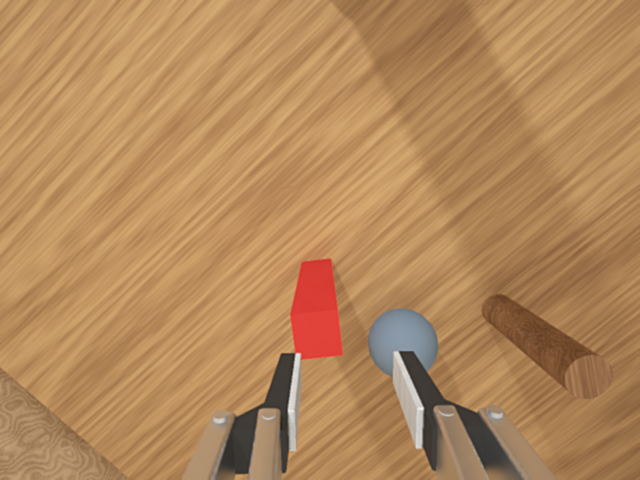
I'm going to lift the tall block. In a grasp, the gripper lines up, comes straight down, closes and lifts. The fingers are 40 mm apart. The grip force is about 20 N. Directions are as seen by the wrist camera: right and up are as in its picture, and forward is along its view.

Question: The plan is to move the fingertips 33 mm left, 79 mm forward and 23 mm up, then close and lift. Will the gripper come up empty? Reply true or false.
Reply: true
